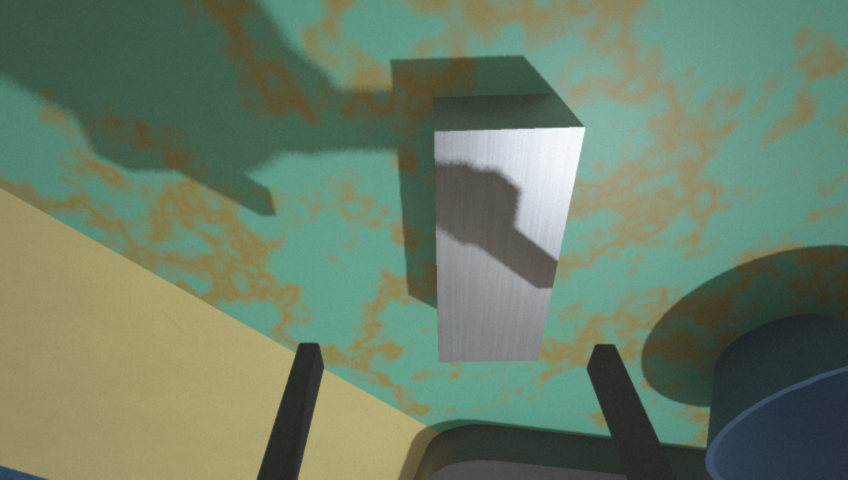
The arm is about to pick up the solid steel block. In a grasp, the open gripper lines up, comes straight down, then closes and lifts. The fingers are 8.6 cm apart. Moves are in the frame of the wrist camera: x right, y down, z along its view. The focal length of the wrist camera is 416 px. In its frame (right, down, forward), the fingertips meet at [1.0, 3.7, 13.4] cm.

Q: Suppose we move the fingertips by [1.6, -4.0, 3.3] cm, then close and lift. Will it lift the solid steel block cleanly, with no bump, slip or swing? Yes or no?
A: Yes
